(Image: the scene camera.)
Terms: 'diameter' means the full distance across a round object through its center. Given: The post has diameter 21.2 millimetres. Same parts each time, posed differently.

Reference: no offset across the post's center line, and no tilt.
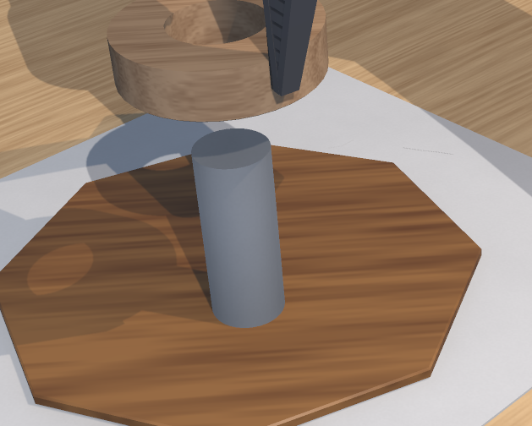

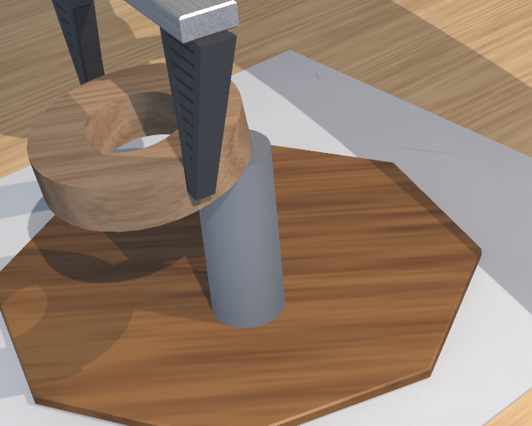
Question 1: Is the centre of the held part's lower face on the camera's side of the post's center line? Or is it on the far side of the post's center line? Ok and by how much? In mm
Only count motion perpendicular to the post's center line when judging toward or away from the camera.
camera's side, 9.4 mm

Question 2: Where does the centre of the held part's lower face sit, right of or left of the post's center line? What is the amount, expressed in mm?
left, 21.9 mm

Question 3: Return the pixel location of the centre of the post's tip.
(231, 148)

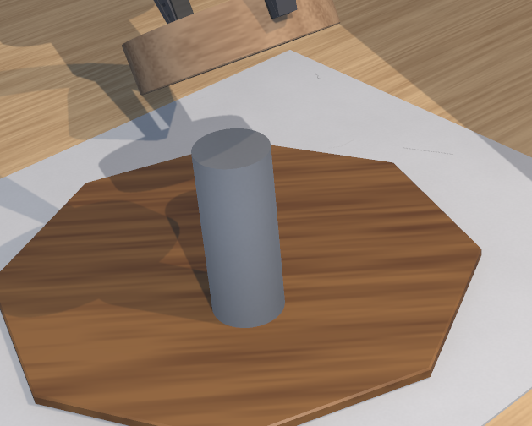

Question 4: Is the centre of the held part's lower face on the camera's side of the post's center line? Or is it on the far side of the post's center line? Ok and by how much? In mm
far side, 2.6 mm

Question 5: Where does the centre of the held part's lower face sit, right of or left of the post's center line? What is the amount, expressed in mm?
right, 5.1 mm

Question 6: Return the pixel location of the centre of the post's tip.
(231, 148)

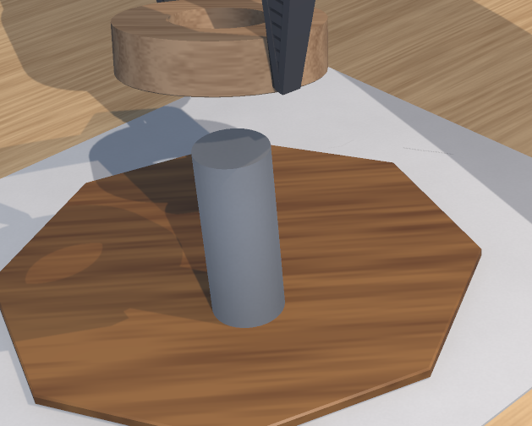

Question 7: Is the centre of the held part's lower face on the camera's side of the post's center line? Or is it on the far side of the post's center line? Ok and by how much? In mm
far side, 1.2 mm

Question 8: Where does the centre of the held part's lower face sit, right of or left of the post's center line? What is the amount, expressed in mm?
left, 0.1 mm

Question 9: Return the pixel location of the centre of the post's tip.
(231, 148)

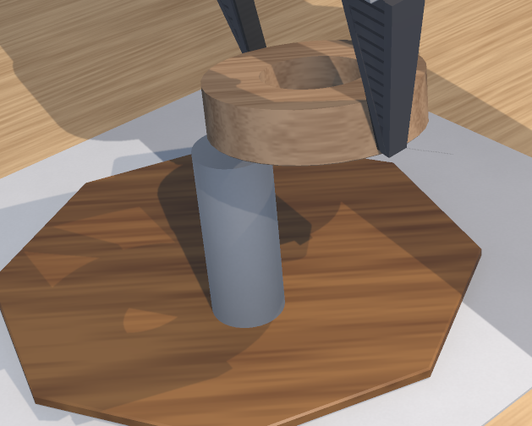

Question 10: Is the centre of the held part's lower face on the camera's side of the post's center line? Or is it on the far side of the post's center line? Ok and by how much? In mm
camera's side, 19.8 mm

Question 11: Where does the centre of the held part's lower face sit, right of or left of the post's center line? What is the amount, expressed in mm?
right, 22.5 mm

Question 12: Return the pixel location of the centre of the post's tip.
(231, 148)

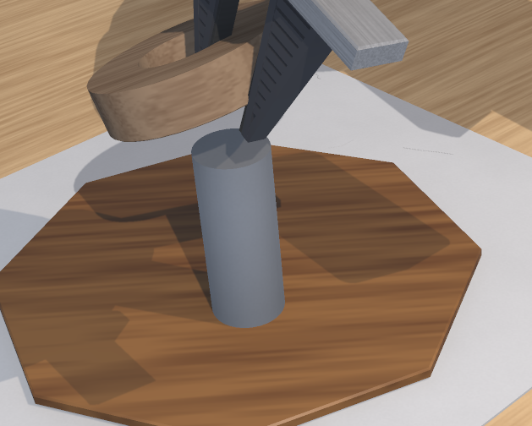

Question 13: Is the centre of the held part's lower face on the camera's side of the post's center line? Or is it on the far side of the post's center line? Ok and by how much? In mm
far side, 1.7 mm

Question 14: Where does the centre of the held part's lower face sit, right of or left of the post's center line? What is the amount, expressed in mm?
left, 4.7 mm

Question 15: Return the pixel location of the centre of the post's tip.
(231, 148)

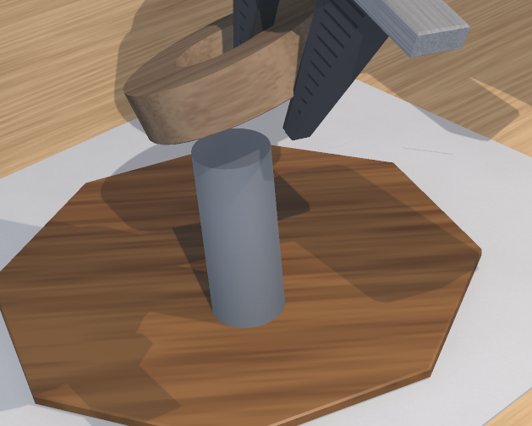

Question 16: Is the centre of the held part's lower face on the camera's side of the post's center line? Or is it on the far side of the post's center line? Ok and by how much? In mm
camera's side, 10.5 mm

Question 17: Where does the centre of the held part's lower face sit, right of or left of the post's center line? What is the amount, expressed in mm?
right, 5.7 mm

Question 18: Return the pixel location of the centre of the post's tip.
(231, 148)

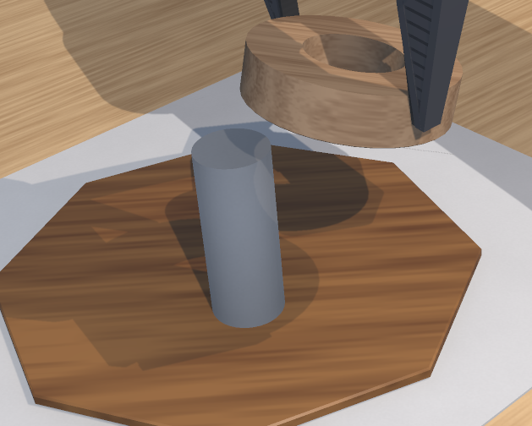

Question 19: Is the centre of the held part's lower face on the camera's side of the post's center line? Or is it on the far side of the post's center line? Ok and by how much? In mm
camera's side, 8.3 mm

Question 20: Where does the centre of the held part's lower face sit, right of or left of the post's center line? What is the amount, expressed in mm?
right, 30.8 mm

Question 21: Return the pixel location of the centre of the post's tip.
(231, 148)
